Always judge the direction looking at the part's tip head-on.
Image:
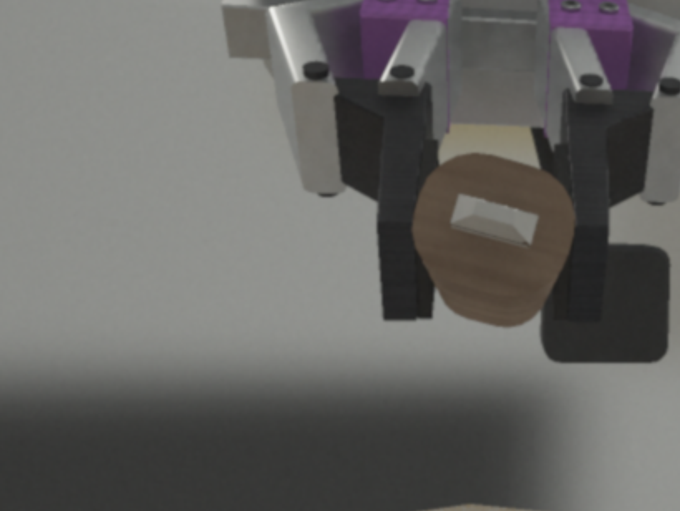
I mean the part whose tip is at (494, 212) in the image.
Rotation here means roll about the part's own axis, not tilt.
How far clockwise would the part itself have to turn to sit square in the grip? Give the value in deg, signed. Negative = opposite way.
-14
